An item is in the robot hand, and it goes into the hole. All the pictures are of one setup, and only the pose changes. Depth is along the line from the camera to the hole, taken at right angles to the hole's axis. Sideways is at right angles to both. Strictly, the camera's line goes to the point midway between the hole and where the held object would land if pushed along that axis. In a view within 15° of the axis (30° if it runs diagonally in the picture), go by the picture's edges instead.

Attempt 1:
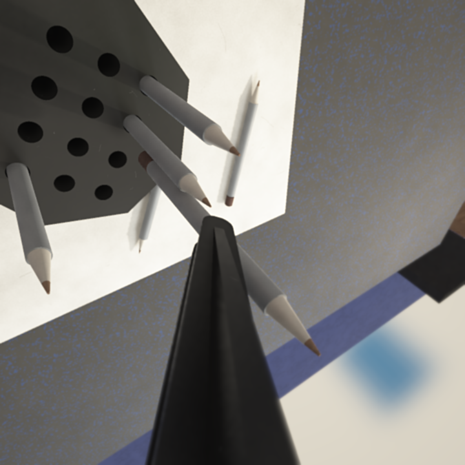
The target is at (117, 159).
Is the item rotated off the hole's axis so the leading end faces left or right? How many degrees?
0 deg
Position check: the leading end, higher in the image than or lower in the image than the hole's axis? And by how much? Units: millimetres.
higher, 7.4 mm
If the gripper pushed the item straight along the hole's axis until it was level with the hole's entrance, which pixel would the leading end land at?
(131, 141)

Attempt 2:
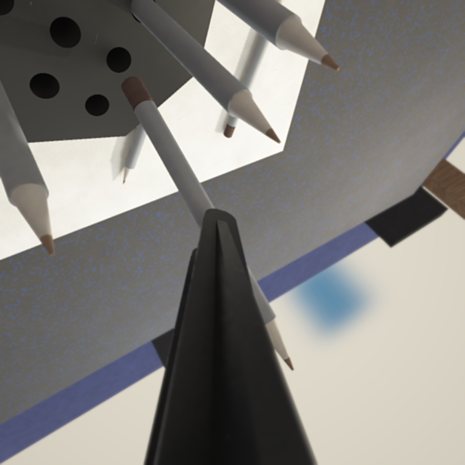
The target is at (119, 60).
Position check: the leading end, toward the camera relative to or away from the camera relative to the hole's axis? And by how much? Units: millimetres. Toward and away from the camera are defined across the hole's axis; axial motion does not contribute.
away, 2.2 mm
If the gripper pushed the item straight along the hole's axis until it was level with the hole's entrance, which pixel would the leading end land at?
(119, 68)
